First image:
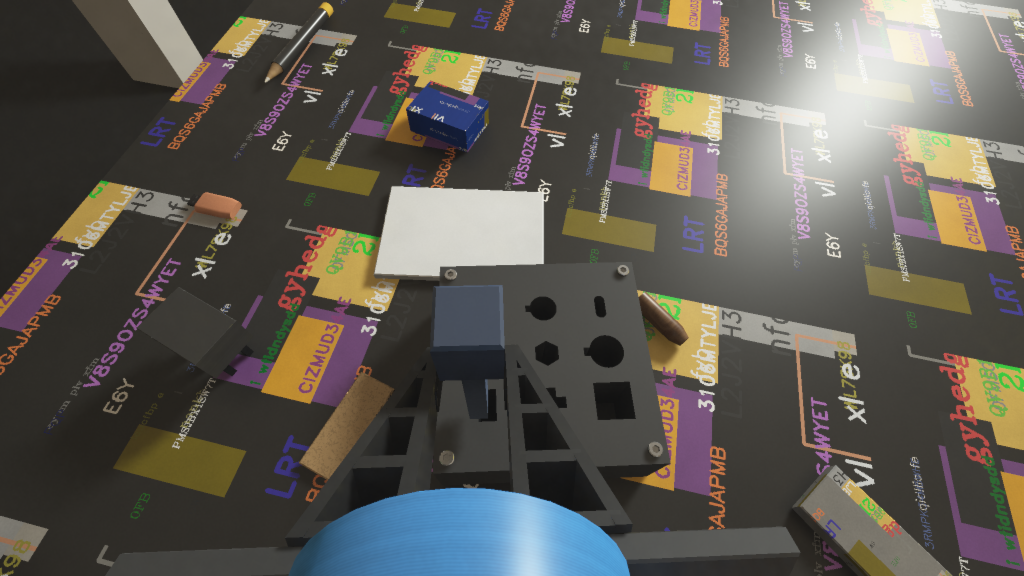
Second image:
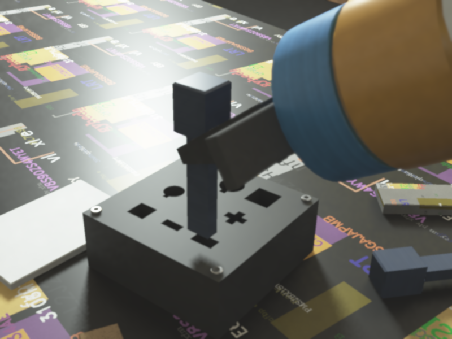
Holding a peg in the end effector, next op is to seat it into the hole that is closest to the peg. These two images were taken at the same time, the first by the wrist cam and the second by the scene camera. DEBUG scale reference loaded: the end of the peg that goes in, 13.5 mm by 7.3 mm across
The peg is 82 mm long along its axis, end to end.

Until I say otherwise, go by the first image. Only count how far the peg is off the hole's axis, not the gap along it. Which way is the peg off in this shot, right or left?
It's off to the left.
